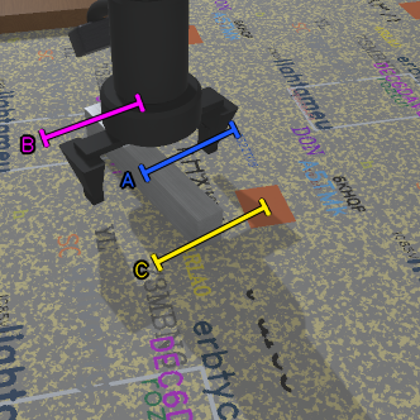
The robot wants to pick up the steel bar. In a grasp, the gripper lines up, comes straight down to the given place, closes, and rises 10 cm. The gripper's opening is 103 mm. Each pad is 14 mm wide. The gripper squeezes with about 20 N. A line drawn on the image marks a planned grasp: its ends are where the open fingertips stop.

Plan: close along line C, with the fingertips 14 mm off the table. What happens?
It swings in the fingers, since they grip too far from its center of mass.
